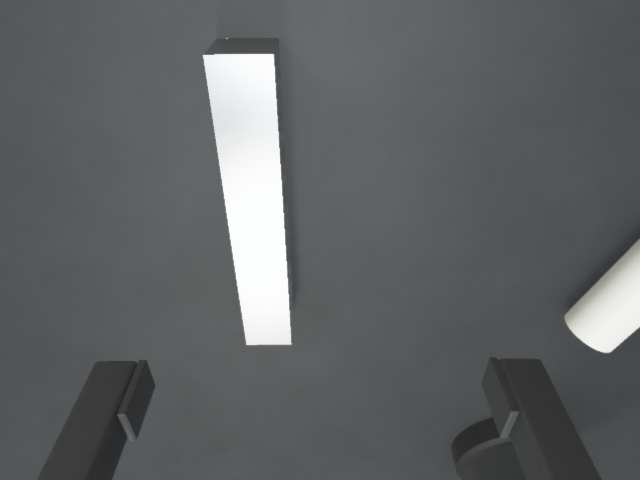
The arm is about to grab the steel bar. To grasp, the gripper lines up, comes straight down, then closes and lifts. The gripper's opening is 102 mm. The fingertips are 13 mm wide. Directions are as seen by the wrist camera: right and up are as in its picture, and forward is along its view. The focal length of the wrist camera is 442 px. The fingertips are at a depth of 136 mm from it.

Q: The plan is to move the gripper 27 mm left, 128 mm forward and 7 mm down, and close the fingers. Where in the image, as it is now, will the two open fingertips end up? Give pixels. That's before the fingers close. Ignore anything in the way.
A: [187, 320] and [358, 319]

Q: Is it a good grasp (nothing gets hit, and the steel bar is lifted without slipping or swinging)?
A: No

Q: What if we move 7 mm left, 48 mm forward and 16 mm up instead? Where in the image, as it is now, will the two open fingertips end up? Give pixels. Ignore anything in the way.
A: [178, 299] and [424, 297]

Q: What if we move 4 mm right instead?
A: [165, 371] and [497, 369]
